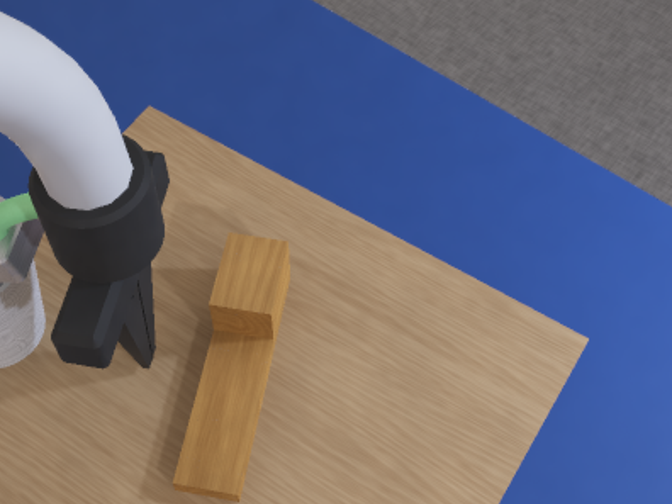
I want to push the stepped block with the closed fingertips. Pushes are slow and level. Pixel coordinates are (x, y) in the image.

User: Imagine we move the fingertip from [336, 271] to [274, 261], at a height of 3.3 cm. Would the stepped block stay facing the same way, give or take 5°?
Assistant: No

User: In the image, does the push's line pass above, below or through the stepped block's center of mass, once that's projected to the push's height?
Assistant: Above it

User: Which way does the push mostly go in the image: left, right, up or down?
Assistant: left
